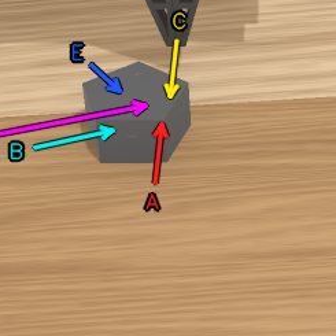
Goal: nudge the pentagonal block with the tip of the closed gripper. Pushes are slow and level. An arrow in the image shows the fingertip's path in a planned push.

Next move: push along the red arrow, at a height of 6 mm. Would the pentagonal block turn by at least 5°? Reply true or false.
true
